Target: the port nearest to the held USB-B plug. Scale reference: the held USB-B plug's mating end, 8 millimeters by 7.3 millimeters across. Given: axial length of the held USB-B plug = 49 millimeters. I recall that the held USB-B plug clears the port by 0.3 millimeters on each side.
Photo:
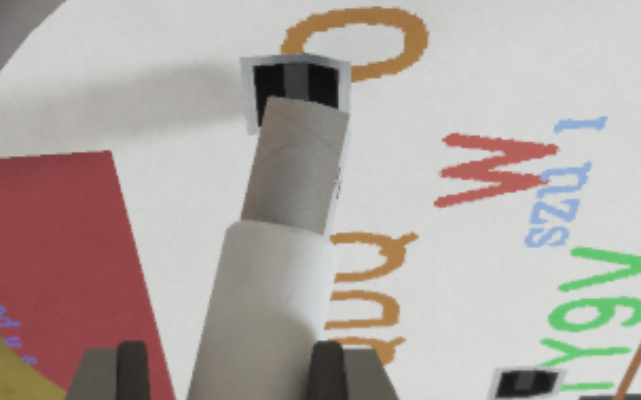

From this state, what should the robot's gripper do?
Swing the held USB-B plug's rear end 16° to the right and 18° nearer to the camera, pivoting on its leading end. Shift the held USB-B plug 1.2 mm to the left and 1.3 mm further from the camera. Then slide it straight in.
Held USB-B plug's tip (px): [311, 118]
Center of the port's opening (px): [296, 94]
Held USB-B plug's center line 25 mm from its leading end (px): [252, 382]
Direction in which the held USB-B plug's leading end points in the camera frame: [0.23, -0.96, 0.18]
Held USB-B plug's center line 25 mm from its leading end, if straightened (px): [328, 357]
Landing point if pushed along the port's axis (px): [309, 83]
